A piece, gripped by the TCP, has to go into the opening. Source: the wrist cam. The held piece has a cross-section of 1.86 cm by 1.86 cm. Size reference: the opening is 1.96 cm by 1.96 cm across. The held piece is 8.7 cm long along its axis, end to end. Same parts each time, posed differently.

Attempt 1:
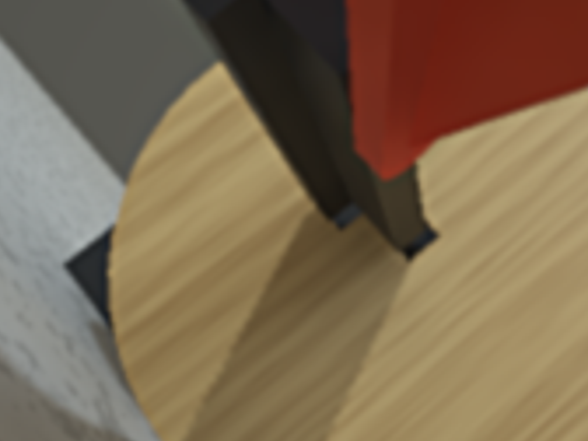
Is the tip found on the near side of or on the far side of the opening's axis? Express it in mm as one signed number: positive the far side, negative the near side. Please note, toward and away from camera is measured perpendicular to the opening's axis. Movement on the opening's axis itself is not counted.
0.3

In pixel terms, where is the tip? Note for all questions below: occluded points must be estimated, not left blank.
[379, 204]

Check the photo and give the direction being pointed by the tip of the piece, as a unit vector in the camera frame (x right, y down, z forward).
[0.13, 0.25, 0.96]

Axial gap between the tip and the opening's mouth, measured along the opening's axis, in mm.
3.2 mm

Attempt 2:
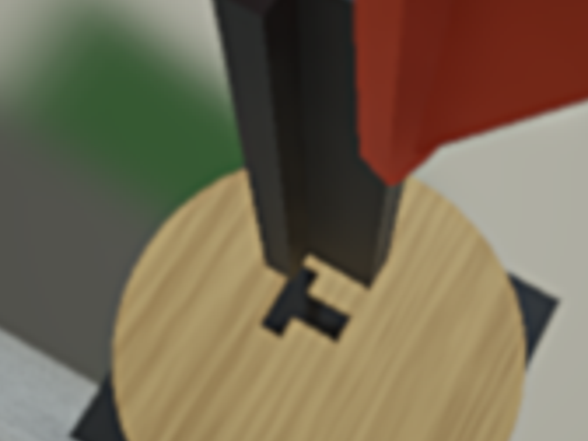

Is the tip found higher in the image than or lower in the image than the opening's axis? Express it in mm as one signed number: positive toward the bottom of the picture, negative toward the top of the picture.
3.0

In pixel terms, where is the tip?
[335, 249]

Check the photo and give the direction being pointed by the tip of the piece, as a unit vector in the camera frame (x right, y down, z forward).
[-0.01, 0.38, 0.93]

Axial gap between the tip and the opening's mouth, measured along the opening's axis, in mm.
Hard to tell when looking along the axis: probably 50 to 74 mm. A look from the side would help.

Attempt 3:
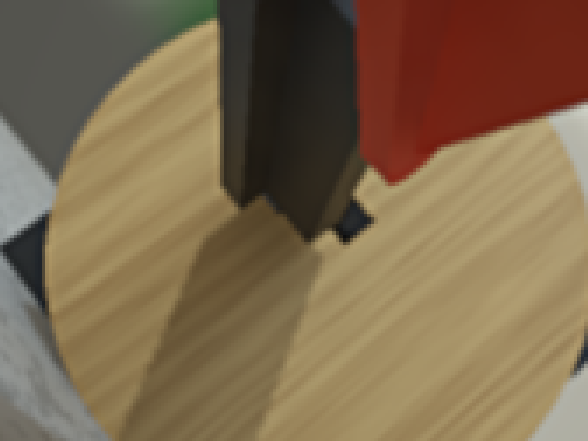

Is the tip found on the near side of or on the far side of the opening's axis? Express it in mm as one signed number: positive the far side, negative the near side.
-1.9

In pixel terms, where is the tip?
[291, 195]

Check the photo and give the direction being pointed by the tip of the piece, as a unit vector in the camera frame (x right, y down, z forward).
[-0.12, 0.25, 0.96]

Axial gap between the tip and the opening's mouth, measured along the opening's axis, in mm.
5.6 mm

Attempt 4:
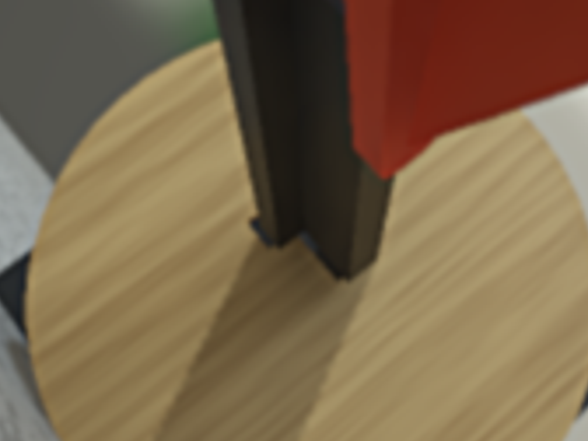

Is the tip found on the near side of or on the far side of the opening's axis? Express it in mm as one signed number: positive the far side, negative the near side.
-1.2

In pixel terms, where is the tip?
[330, 233]

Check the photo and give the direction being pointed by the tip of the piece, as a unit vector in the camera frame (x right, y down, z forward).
[-0.01, 0.34, 0.94]

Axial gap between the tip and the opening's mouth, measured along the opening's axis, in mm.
0.4 mm

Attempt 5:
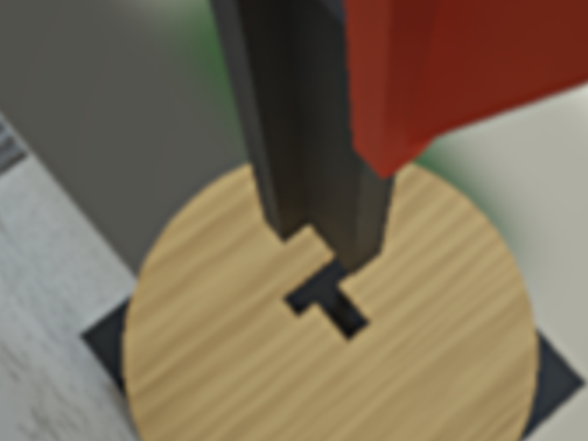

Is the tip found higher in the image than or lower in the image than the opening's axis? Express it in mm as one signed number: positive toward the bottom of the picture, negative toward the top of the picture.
0.0

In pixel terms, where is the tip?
[334, 227]

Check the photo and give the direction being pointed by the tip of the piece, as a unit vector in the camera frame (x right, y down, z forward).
[0.00, 0.33, 0.95]

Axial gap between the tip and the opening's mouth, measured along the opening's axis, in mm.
Hard to tell when looking along the axis: probably 49 to 73 mm. A look from the side would help.

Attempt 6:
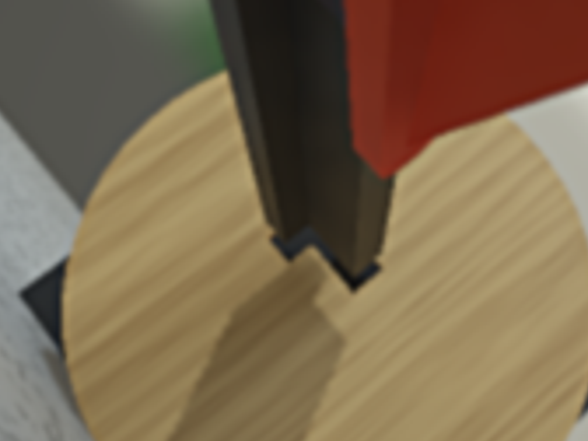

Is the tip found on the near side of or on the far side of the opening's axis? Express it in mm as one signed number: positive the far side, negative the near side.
-0.2

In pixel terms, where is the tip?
[335, 227]

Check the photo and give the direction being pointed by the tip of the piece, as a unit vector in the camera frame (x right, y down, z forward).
[0.00, 0.33, 0.95]

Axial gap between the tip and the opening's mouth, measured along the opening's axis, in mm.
Hard to tell from this far: probably 0 to 17 mm. A closer look would settle it.

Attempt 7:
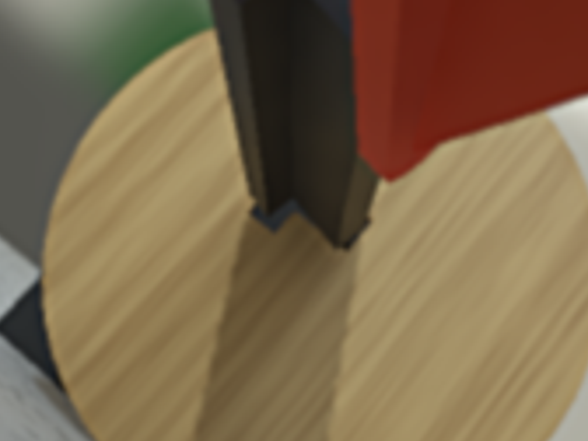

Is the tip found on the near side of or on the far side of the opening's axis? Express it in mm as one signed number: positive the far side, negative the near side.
-0.2

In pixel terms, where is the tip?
[318, 201]

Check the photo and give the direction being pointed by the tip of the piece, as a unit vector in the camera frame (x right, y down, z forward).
[-0.04, 0.26, 0.97]

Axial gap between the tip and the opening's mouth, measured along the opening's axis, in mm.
2.5 mm

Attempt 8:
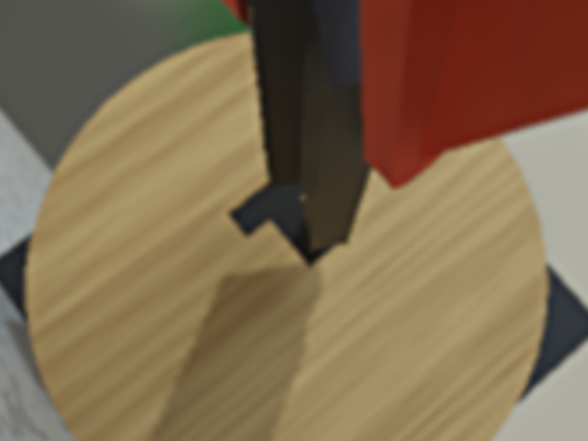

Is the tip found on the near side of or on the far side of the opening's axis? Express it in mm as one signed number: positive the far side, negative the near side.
-0.7

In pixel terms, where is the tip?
[320, 198]

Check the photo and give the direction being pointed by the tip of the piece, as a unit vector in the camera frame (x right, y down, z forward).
[-0.05, 0.24, 0.97]

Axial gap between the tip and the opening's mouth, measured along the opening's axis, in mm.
Hard to tell from this far: probably 1 to 21 mm. A closer look would settle it.
